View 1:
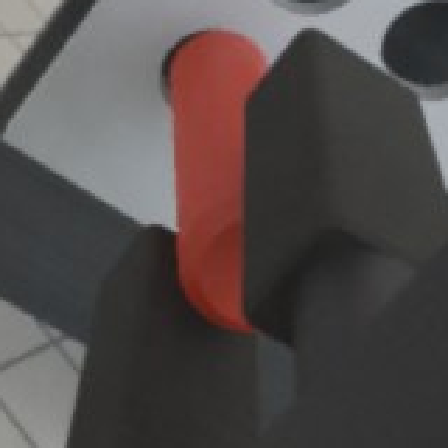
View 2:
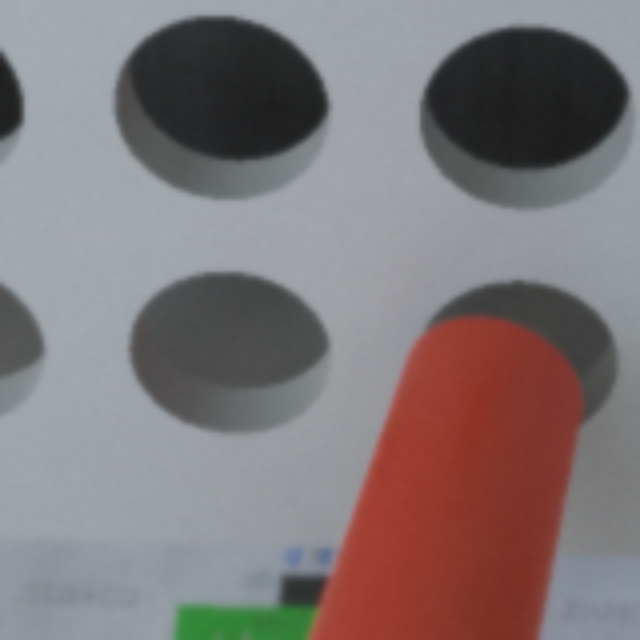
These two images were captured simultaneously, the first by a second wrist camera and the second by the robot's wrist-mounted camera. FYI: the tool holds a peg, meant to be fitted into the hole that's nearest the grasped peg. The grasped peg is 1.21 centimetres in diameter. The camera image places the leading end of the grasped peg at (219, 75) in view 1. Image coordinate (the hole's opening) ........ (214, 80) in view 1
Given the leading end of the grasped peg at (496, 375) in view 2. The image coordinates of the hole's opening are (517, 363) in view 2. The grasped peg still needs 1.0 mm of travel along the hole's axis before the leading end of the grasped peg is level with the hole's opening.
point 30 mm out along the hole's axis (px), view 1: (201, 219)
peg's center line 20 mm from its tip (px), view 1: (231, 133)
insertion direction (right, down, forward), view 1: [0.01, -0.43, 0.90]
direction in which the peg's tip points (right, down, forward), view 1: [-0.09, -0.28, 0.95]
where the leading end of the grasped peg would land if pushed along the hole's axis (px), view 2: (496, 364)
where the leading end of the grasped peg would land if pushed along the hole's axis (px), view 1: (220, 71)
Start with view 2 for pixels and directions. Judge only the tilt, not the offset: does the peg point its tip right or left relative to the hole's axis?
right
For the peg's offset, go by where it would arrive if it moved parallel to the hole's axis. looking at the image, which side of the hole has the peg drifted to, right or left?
left
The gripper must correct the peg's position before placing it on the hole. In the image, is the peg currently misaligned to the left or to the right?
To the left
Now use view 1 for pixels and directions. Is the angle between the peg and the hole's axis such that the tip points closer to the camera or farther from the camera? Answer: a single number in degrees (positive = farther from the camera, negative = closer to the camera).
+9
